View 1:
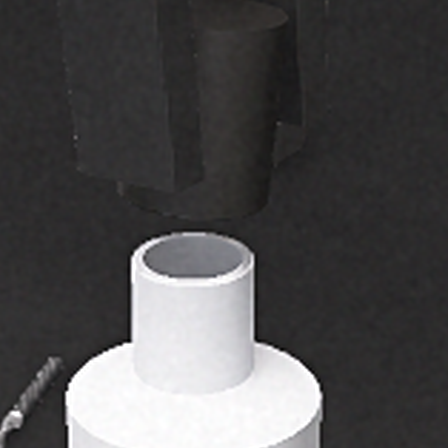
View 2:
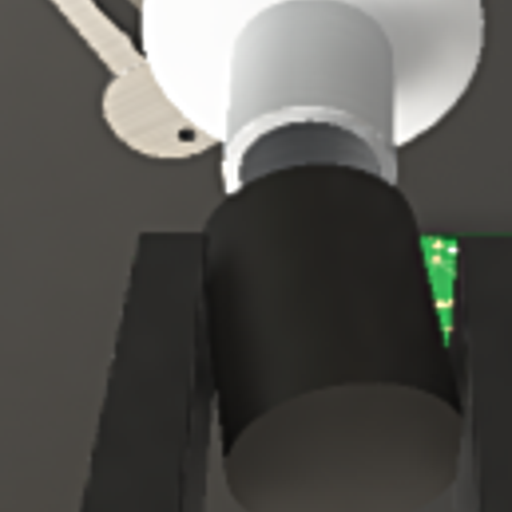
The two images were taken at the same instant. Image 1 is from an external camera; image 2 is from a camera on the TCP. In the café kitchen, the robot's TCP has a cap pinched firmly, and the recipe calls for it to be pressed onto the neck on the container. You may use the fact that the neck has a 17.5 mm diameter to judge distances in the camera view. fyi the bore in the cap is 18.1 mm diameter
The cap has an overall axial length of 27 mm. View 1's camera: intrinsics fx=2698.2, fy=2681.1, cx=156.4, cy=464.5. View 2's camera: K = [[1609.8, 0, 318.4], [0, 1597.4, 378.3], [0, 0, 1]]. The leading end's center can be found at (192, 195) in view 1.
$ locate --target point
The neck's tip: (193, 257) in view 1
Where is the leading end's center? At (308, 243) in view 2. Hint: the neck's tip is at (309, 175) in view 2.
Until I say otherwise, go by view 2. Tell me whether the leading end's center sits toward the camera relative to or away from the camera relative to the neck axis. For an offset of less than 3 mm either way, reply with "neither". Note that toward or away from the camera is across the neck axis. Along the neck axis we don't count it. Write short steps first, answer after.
View 2: leading end at (308, 243), neck at (309, 175)
View 1: leading end at (192, 195), neck at (193, 257)
Let g be the gap along the axis, d the offset away from view 2's camera, and s the offset to the right in view 2
s ≈ 0.0 mm
In view 2 it looks 6.5 mm out along the axis: 0.68 g + 0.73 d = 6.5
In view 1 it looks 8.7 mm out along the axis: 0.9 g - 0.28 d + 0.33 s = 8.7
Solving: g = 9.6 mm, d = -0.1 mm
Answer: neither
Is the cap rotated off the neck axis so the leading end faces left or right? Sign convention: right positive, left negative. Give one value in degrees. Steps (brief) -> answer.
Leading end at (308, 243)
20 mm back along its center line: (337, 402)
If it were straight, that would be at (304, 402)
The difference has a component of 32.9 px right
At about 11.31 px/mm, that's 32.9 / 11.31 = 2.9 mm
Its tail end leans asin(2.9 / 20) = 8° that way, so its leading end points left
Answer: -8
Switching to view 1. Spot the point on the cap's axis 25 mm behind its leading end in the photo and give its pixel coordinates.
(209, 22)
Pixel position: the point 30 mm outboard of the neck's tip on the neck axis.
(192, 60)
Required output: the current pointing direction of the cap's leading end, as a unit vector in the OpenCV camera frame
[-0.08, 0.91, 0.40]
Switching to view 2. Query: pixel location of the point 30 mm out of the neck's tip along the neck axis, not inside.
(304, 406)
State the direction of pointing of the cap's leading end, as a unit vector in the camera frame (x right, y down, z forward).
[-0.13, -0.76, 0.63]
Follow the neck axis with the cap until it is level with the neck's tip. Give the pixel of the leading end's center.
(309, 175)
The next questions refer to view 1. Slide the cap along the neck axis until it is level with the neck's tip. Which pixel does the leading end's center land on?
(192, 257)
